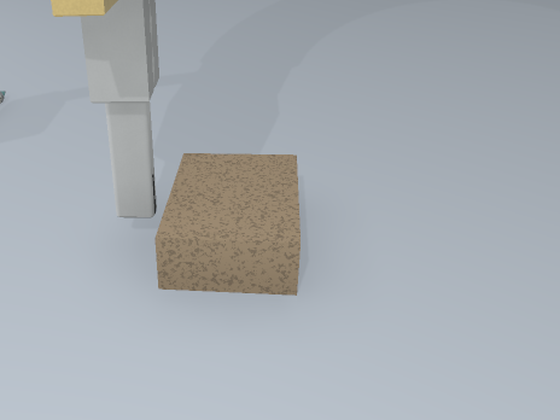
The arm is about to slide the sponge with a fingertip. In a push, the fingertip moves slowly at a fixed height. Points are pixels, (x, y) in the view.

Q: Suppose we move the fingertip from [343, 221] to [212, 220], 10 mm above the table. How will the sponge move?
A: It slides along with almost no turn.
